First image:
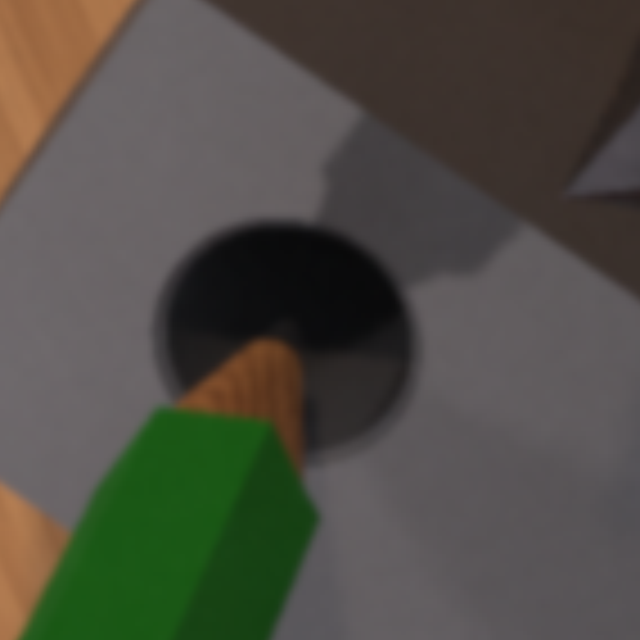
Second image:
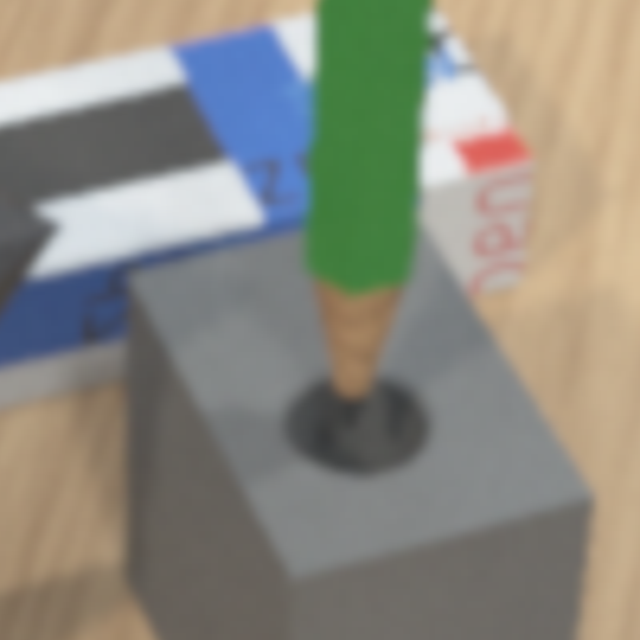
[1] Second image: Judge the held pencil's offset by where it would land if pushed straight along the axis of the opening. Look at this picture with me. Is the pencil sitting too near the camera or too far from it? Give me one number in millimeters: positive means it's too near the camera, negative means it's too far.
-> +0.6 mm
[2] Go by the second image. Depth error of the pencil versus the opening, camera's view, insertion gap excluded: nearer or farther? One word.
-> nearer
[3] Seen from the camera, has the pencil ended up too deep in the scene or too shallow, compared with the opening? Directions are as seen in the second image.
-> Too shallow
